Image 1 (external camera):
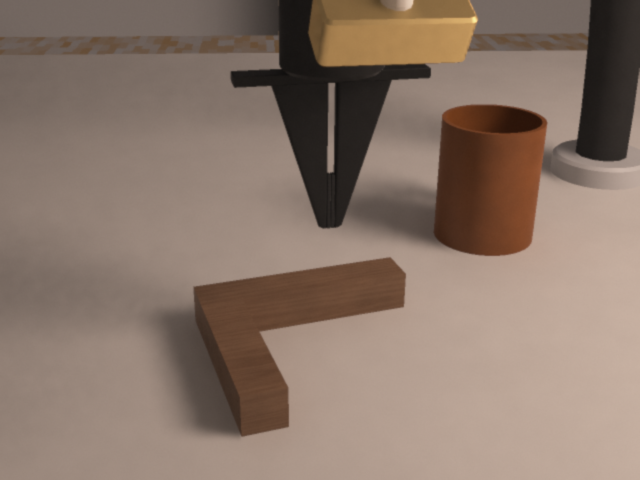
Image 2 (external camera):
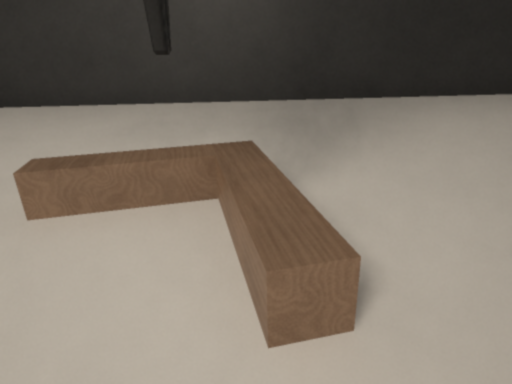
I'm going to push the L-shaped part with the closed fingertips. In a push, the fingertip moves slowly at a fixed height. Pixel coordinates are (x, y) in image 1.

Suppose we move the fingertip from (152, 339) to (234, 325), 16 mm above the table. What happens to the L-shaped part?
It slides along with almost no turn.
